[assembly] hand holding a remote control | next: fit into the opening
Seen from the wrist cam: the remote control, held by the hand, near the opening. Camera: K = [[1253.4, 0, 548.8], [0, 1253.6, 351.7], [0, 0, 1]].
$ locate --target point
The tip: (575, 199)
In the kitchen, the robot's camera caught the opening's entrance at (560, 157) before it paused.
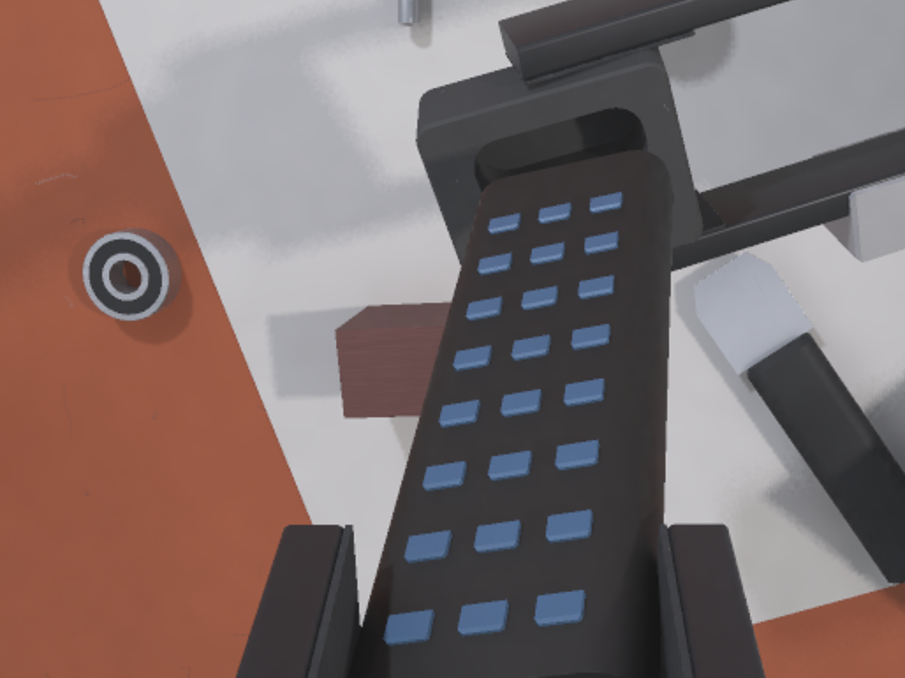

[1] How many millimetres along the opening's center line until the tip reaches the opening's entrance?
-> 32.6 mm
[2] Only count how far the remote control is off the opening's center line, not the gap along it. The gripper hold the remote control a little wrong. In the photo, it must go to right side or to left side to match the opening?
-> Left side
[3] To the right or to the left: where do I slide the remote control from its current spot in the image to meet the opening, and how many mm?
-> To the left, 1.6 mm
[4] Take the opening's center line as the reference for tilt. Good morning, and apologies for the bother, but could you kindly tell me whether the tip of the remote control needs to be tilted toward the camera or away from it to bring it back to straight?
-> Away
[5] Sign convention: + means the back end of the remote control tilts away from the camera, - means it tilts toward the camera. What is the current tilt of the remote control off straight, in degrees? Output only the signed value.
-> +1.7
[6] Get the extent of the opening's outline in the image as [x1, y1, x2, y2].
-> [474, 108, 646, 205]
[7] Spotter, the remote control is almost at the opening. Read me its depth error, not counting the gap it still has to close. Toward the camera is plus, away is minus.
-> +7.3 mm
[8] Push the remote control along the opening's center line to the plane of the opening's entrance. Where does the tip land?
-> (563, 122)
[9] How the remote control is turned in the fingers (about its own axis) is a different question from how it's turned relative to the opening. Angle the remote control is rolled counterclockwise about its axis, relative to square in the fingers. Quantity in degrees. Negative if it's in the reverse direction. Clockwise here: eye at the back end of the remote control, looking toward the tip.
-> 16.6
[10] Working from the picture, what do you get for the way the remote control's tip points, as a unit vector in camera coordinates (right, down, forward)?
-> [0.09, -0.59, 0.80]
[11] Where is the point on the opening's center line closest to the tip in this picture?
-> (571, 237)
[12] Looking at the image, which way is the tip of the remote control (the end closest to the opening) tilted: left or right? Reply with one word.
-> right
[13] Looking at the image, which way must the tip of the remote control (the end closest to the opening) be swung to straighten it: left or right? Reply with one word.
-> left
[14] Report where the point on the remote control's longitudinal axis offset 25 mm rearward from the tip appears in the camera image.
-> (563, 278)
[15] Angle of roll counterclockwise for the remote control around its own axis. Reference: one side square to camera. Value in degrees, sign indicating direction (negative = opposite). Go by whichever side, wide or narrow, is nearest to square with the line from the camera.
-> 23.2
